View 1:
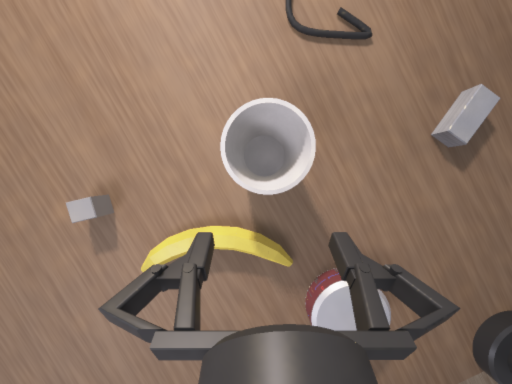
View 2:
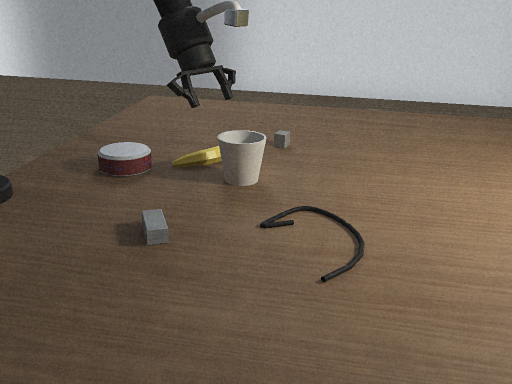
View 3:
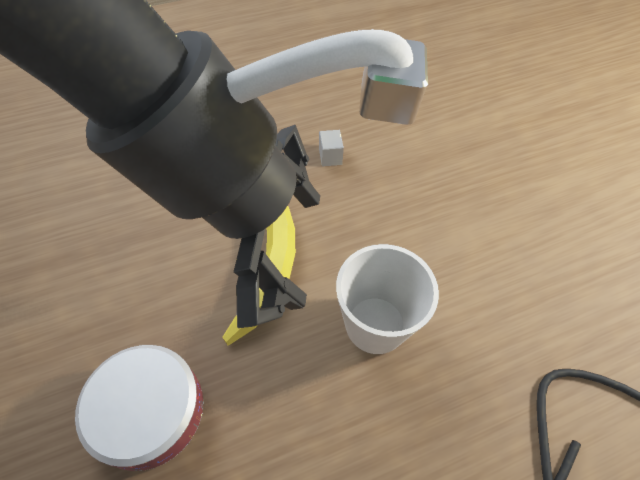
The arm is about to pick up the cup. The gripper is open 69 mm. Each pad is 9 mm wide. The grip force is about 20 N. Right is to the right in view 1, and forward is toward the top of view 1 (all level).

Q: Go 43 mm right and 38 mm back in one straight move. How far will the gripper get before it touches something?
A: All the way
